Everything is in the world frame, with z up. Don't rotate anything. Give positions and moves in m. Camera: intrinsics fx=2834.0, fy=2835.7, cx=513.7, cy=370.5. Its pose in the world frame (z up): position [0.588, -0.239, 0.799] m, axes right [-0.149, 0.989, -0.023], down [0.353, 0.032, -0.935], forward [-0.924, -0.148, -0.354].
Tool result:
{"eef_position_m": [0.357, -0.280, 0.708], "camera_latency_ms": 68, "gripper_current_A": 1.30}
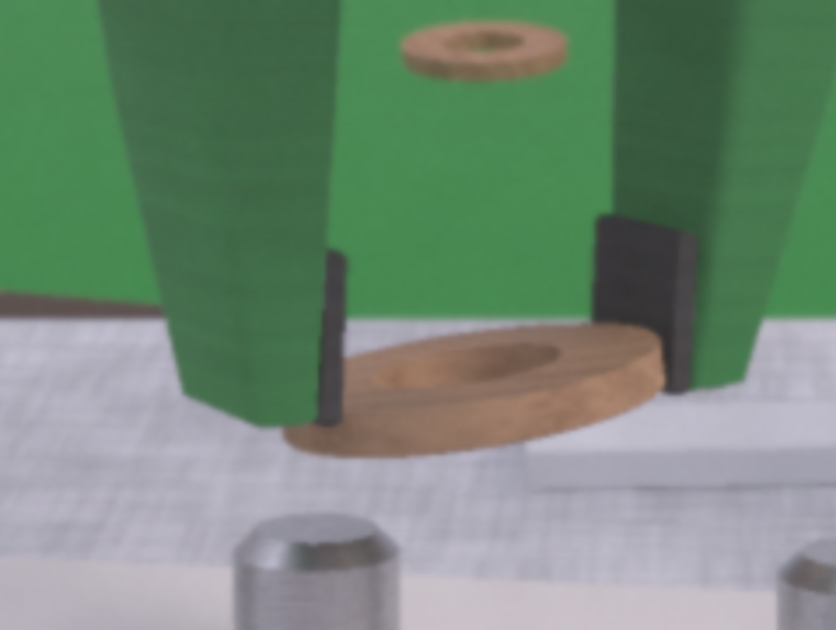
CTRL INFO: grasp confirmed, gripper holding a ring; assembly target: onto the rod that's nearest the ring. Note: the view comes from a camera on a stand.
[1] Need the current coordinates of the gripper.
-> [0.357, -0.280, 0.708]
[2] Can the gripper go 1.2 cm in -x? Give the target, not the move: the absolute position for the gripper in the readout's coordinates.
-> [0.345, -0.280, 0.708]
